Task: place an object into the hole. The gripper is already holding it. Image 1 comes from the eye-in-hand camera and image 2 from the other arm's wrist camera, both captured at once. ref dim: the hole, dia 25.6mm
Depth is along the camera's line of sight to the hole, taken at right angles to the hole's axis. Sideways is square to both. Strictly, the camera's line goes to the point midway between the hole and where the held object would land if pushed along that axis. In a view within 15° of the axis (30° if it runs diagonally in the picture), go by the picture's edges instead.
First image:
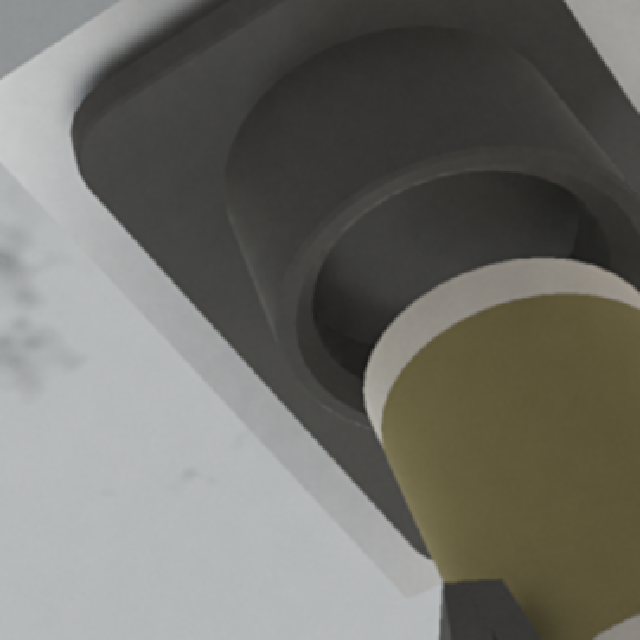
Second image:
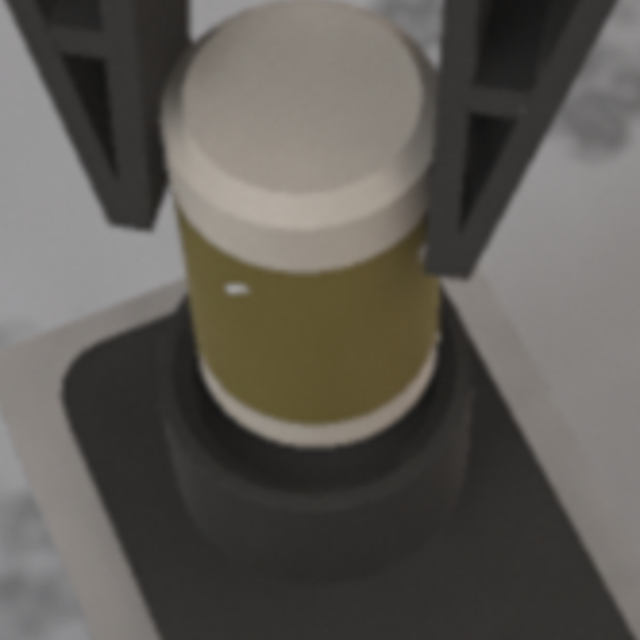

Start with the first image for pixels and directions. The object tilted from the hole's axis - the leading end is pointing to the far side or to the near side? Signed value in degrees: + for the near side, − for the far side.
-1
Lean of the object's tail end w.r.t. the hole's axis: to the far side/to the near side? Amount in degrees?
1 deg to the near side
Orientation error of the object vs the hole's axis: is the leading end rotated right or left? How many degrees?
1 deg left
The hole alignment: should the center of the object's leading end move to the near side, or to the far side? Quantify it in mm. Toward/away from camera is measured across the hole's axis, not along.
1.4 mm to the near side
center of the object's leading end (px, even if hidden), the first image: (500, 356)
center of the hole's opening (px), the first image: (467, 303)
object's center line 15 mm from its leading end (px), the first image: (581, 492)
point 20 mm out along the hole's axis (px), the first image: (569, 480)
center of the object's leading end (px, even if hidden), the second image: (318, 350)
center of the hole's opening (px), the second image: (314, 364)
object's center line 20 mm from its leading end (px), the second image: (311, 242)
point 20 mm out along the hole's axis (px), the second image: (306, 265)
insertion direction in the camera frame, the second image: [0.02, 0.46, 0.89]
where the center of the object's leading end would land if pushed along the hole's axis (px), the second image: (320, 375)
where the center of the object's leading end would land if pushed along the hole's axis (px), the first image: (475, 313)
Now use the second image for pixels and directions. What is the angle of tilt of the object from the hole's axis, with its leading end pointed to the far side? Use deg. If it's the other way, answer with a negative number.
-1
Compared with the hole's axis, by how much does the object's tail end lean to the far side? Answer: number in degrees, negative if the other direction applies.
1
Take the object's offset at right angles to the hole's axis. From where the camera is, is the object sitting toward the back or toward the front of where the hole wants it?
front
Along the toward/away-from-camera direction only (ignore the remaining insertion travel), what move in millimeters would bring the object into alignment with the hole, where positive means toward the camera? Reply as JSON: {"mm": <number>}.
{"mm": -1.3}
